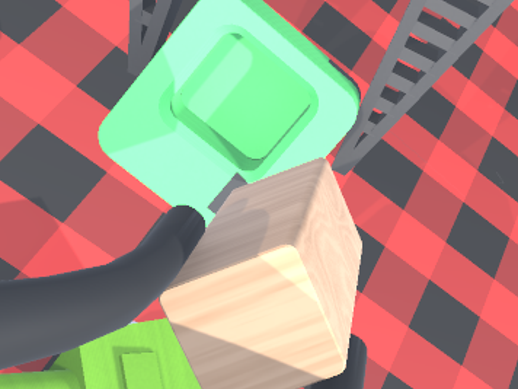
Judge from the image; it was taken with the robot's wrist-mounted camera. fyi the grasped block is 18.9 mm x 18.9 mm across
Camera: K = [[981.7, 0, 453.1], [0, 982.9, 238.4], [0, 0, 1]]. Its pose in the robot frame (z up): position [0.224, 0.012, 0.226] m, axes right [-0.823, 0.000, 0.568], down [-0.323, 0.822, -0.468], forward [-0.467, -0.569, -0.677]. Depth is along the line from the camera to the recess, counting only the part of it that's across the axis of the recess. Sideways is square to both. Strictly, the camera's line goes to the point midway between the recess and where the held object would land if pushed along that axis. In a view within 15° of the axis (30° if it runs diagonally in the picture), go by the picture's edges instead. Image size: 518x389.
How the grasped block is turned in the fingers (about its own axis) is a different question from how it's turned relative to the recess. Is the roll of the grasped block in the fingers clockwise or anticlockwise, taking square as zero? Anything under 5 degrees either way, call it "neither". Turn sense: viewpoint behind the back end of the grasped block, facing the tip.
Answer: clockwise
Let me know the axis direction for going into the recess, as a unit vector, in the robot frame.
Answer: [-0.31, -0.81, -0.50]
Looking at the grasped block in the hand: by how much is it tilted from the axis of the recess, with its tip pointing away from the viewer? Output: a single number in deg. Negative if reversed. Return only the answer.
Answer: 3
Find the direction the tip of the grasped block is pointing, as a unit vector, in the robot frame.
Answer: [-0.32, -0.78, -0.54]
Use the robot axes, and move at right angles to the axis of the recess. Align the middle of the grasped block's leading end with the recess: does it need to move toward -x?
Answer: no
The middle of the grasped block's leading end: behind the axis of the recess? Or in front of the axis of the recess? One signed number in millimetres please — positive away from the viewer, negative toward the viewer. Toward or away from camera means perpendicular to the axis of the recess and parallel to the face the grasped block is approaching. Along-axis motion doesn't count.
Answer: 5.5
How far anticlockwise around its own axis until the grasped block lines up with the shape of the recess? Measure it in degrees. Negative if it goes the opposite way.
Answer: 28
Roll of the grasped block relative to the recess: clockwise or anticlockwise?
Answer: clockwise
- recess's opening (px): [238, 105]
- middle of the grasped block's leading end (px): [297, 220]
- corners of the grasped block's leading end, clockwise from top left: [227, 191], [325, 154], [365, 249], [269, 284]
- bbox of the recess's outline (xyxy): [161, 26, 316, 179]
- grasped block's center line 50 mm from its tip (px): [258, 320]
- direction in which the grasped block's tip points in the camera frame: [-0.05, -0.28, 0.96]
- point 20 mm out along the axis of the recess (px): [219, 127]
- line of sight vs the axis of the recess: 15 degrees
